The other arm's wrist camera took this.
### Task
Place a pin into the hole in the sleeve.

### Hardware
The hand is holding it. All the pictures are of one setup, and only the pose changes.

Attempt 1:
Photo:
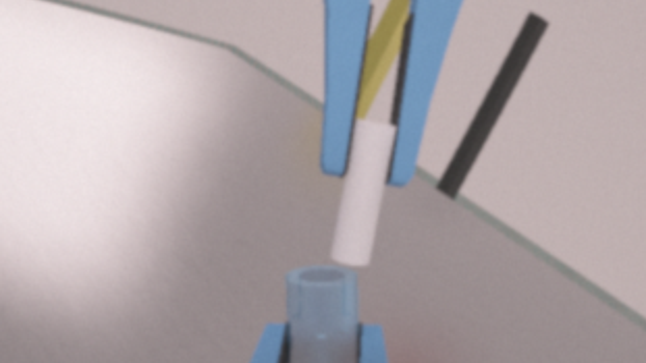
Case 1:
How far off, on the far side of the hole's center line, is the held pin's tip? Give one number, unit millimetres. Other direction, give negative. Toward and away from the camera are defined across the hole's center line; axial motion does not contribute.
-5.5
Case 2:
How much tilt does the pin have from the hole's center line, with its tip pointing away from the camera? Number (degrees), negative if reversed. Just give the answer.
-1
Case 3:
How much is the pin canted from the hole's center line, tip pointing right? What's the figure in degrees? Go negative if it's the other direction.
-11
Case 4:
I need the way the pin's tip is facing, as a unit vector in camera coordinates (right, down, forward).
[-0.19, 0.97, 0.14]

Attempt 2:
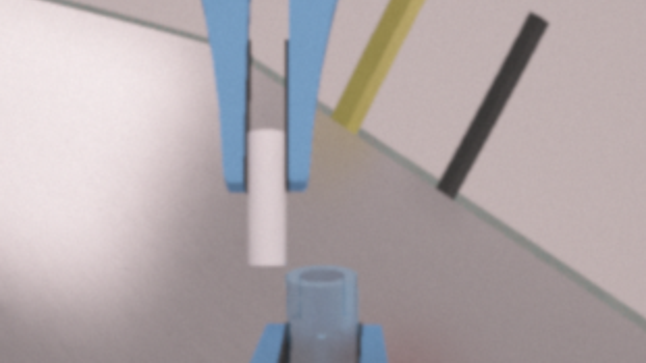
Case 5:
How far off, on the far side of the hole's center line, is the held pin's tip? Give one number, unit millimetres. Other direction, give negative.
-0.2
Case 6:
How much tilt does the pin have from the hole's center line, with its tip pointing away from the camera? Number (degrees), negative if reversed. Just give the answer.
-16
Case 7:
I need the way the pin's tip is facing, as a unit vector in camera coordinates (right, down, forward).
[0.02, 0.99, -0.12]

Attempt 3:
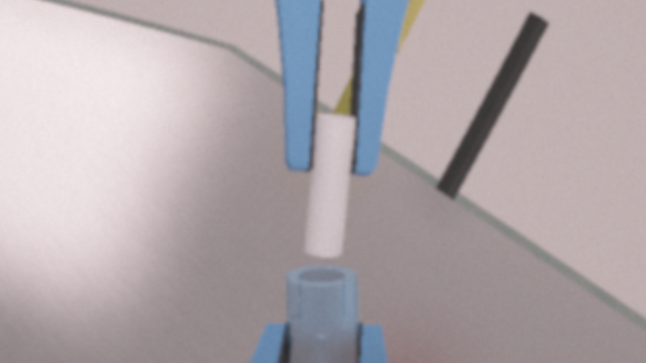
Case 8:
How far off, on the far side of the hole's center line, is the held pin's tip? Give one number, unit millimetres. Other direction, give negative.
-1.3
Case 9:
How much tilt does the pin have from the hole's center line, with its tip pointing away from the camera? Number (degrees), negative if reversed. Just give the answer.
1
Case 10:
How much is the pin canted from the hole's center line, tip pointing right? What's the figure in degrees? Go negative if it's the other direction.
-6
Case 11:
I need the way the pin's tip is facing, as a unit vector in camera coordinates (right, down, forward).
[-0.11, 0.98, 0.18]

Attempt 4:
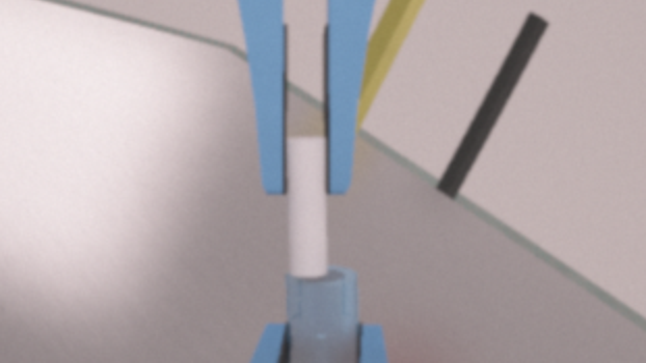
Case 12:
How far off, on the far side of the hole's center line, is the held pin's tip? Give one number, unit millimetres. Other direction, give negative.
-0.5
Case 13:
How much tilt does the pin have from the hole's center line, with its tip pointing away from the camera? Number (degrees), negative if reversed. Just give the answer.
-2
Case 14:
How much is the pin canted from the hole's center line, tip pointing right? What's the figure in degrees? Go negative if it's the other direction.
0
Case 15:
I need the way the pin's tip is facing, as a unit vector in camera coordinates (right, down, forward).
[0.01, 0.99, 0.13]

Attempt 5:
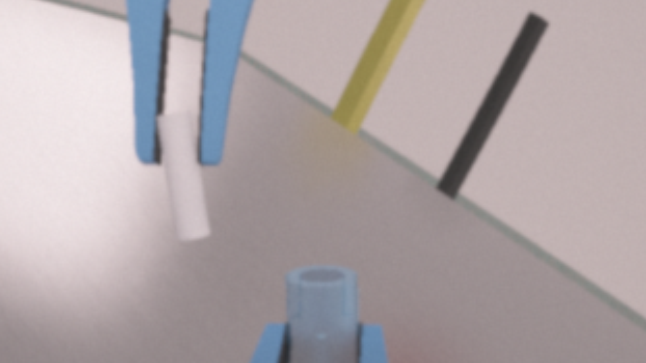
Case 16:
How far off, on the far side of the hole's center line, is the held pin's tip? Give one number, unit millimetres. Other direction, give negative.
17.1
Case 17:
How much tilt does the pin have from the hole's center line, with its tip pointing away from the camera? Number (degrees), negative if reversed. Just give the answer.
-3
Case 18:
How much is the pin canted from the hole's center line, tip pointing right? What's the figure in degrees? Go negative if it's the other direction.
7
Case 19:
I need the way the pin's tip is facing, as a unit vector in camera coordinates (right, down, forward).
[0.13, 0.98, 0.14]

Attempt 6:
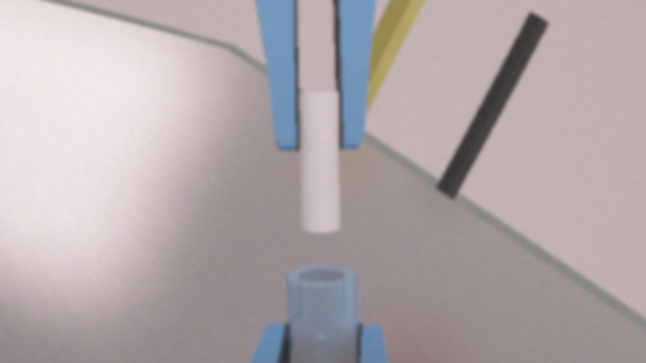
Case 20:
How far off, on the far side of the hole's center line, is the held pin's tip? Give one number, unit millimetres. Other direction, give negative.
0.0
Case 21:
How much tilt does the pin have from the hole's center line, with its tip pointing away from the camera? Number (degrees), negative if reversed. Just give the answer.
0
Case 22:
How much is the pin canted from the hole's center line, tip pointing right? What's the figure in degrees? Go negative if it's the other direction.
0
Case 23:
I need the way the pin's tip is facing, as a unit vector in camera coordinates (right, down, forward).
[0.00, 0.99, 0.17]

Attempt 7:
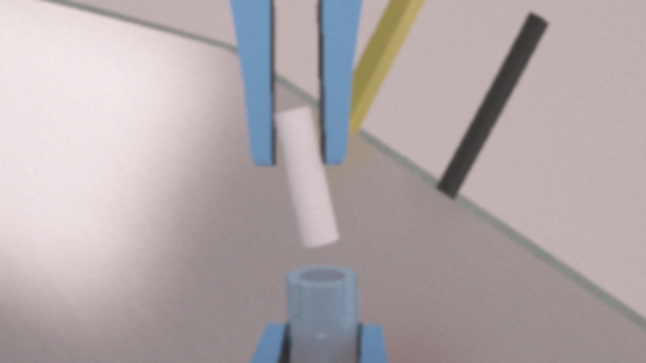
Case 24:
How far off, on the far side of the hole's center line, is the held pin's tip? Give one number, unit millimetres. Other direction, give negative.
1.6
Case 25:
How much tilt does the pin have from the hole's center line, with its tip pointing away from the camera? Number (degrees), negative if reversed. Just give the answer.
-3
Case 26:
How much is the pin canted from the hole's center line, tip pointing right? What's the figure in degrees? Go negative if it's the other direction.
11
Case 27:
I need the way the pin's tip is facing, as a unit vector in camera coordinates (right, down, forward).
[0.20, 0.97, 0.13]

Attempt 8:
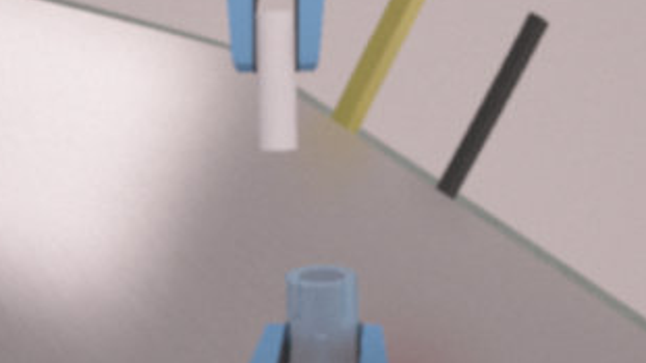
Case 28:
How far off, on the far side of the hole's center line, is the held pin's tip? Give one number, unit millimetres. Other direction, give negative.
3.9
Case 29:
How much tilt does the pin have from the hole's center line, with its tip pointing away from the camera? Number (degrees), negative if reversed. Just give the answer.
0
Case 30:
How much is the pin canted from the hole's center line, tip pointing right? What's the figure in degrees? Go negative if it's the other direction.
1
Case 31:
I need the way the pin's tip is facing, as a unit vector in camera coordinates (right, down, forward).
[0.01, 0.99, 0.17]
